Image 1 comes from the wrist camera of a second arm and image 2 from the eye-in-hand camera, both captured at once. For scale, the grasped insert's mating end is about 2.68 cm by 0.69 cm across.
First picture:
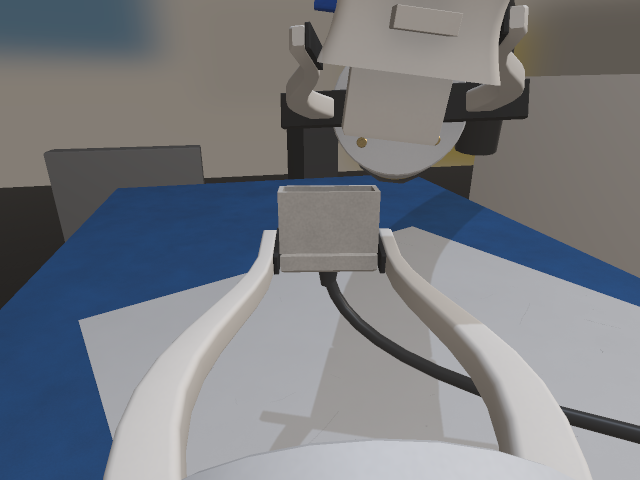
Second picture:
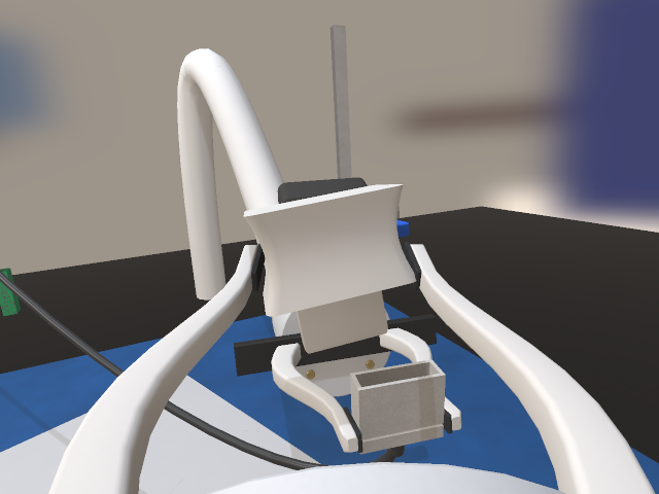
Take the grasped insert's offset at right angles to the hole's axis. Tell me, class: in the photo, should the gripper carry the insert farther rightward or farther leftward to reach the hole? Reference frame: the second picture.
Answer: It should carry it farther rightward.
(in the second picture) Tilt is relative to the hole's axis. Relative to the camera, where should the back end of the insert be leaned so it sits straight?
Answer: Toward the camera
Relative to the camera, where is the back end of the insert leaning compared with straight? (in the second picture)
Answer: Away from the camera
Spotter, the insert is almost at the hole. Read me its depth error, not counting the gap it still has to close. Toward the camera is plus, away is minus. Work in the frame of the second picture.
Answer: +3.9 mm
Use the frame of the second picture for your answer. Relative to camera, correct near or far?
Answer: Far
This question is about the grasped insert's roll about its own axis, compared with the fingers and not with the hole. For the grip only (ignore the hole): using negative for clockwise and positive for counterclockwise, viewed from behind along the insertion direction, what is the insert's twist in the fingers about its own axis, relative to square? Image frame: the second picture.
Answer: 9.6°
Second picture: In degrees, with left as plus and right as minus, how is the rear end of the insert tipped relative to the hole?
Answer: +8.7°
